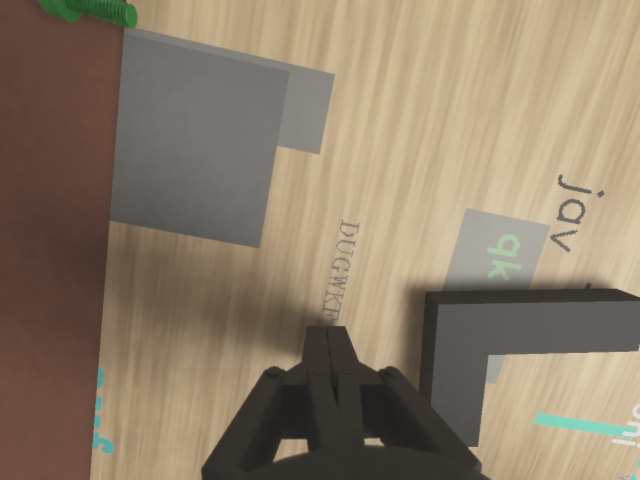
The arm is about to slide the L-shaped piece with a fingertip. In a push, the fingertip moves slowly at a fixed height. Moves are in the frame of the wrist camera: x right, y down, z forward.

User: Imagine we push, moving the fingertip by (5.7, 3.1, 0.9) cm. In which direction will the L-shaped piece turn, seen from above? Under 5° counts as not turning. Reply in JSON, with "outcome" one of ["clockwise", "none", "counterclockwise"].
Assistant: {"outcome": "counterclockwise"}

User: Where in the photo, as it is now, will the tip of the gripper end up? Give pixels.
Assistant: (440, 404)

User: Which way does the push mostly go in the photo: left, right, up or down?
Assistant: right

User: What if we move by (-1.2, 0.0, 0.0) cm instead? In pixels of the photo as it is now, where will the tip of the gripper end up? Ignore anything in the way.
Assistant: (300, 347)
